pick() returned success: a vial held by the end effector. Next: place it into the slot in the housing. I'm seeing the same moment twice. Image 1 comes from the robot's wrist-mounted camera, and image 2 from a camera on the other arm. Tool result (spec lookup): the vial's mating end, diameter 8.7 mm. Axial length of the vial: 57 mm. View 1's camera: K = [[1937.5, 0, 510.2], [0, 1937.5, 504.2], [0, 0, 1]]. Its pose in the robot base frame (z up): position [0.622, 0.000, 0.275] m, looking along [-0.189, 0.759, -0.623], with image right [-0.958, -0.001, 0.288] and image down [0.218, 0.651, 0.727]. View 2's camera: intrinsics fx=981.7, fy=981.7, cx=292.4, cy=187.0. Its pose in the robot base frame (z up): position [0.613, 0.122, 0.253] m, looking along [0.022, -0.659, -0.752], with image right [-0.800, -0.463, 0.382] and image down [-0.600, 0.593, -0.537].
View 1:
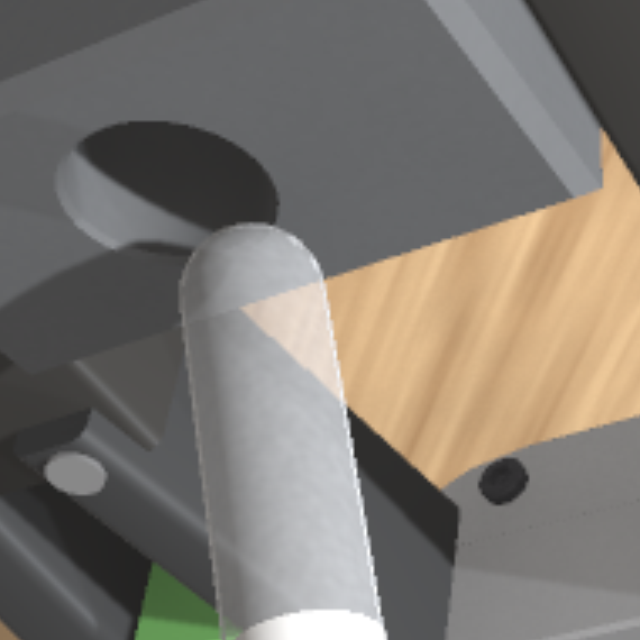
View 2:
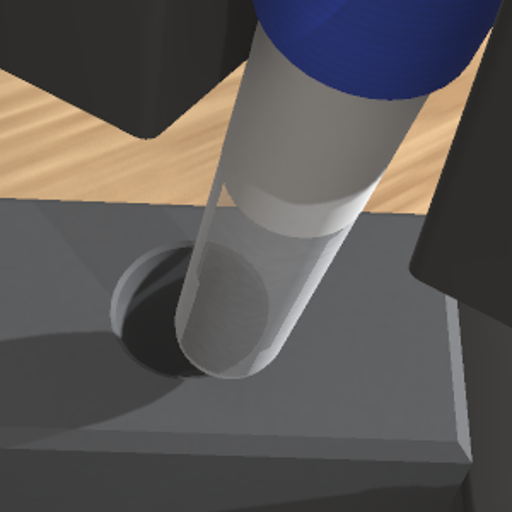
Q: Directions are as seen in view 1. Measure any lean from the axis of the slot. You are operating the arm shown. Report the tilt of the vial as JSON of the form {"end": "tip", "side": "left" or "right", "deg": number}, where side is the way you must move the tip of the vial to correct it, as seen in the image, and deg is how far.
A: {"end": "tip", "side": "right", "deg": 11}
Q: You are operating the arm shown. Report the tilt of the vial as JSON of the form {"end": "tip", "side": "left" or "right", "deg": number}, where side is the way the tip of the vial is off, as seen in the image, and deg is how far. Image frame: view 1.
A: {"end": "tip", "side": "left", "deg": 11}
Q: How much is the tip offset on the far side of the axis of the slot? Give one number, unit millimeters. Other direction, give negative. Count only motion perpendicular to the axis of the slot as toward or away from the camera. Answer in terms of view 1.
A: 1.1
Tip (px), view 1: (244, 240)
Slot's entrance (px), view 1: (167, 196)
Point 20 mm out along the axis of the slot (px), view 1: (129, 476)
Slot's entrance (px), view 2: (190, 306)
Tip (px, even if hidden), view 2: (223, 341)
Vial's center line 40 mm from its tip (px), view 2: (350, 42)
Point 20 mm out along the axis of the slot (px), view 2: (178, 164)
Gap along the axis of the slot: 1.6 mm
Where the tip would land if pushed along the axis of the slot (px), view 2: (223, 350)
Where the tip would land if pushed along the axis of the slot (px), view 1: (247, 219)
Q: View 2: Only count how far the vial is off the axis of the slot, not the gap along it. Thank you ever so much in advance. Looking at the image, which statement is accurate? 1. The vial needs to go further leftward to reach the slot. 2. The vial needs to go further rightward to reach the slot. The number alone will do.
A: 1
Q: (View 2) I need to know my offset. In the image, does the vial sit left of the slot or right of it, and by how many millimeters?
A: Right of it, 2.6 mm
